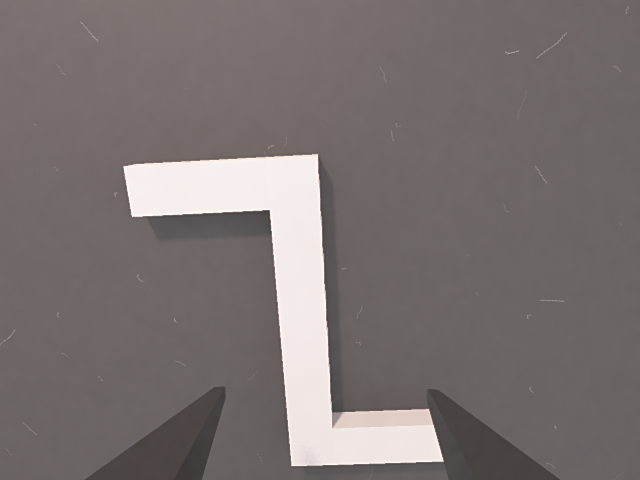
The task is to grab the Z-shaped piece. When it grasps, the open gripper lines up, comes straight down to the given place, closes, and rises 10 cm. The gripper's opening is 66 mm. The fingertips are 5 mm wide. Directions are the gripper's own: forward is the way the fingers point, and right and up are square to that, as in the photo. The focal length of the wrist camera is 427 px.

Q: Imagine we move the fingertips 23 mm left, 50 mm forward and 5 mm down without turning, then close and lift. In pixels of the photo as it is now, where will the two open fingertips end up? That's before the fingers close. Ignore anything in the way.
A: (201, 334) and (349, 335)

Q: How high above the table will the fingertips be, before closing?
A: 5 mm

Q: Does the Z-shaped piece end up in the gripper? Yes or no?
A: Yes
